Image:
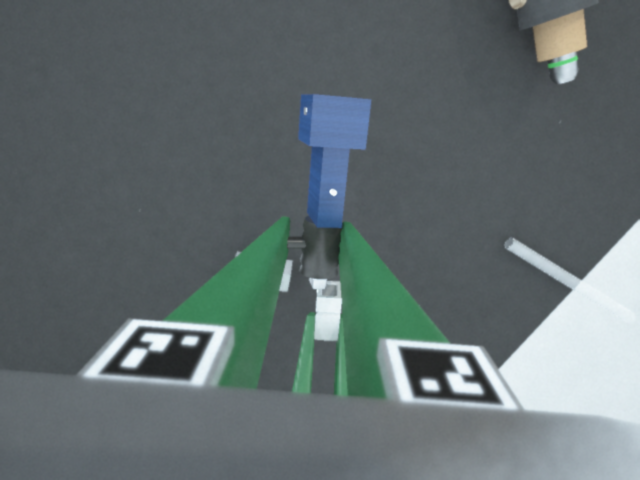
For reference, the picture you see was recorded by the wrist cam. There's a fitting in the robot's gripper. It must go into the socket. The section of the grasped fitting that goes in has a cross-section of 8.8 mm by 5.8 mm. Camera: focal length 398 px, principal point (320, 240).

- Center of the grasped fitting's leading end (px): (317, 284)
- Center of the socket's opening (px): (329, 289)
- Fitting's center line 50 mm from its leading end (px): (327, 168)
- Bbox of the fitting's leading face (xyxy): [309, 280, 325, 289]
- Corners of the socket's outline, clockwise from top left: (322, 282), (336, 283), (337, 295), (321, 294)
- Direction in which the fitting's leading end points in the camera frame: [-0.08, 0.94, 0.32]
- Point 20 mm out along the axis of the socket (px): (332, 248)
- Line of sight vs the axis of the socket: 57.4°
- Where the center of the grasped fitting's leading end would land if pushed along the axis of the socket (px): (317, 288)
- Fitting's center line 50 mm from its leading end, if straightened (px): (325, 172)

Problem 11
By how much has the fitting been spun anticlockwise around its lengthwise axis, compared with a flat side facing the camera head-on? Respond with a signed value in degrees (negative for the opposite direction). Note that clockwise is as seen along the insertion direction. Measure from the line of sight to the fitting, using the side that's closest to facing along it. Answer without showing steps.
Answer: 14.0

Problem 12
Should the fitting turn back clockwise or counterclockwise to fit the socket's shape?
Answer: clockwise

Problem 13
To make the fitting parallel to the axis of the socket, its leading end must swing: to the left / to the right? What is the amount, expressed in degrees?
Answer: Right, 0.9°

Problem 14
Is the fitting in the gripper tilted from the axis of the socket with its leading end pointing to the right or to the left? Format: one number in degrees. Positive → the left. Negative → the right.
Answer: 0.9

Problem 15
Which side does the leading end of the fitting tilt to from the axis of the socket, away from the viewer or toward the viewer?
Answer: Toward

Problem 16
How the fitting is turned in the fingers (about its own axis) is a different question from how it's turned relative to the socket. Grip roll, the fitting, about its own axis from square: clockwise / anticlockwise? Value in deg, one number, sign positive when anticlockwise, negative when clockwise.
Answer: 13.0
